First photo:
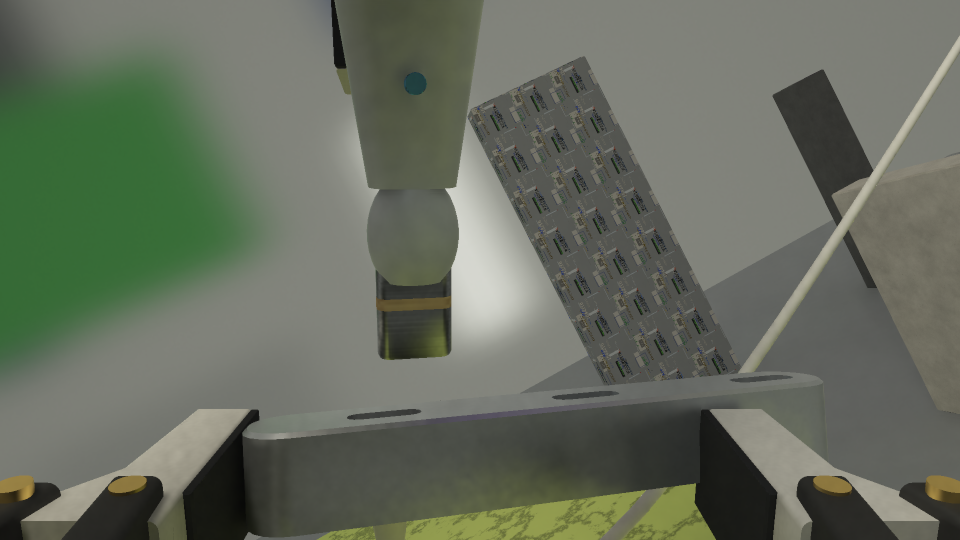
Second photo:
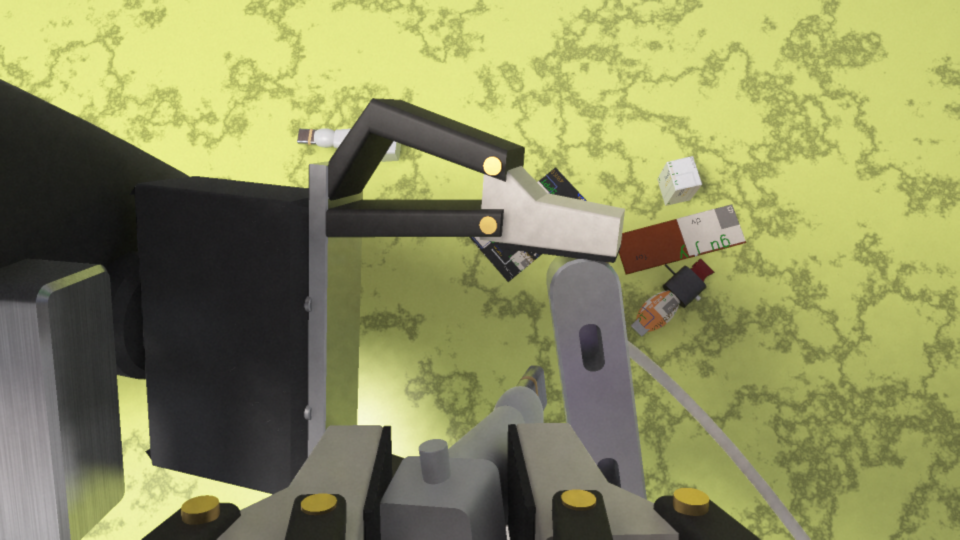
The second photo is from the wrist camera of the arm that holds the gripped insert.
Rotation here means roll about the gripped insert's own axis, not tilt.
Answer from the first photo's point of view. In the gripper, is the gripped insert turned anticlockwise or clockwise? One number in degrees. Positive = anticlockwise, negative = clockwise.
8

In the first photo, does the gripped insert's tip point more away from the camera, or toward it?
Away

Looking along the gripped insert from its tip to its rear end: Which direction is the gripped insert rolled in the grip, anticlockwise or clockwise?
Clockwise
